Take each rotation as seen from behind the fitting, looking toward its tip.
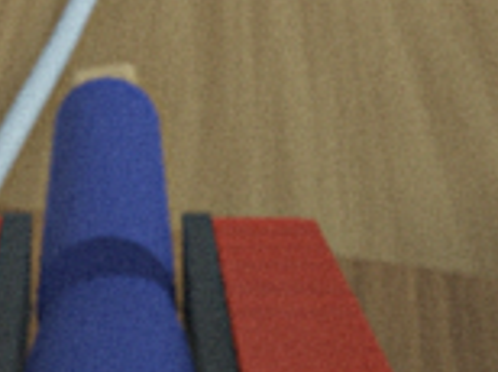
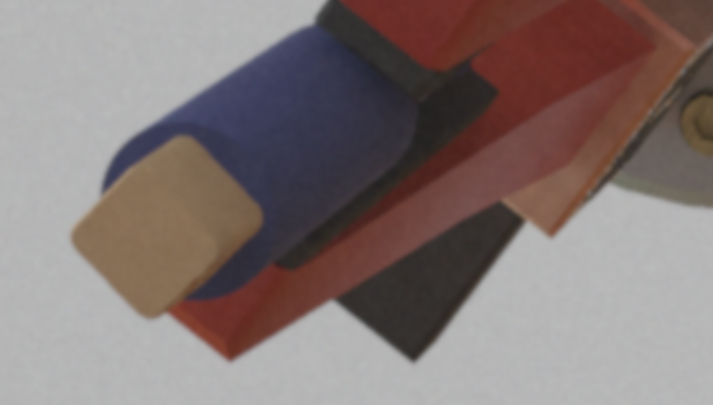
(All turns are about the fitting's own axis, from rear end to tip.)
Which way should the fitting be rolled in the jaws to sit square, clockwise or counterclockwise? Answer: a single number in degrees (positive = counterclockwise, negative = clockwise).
-9
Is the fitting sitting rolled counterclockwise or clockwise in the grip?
Counterclockwise
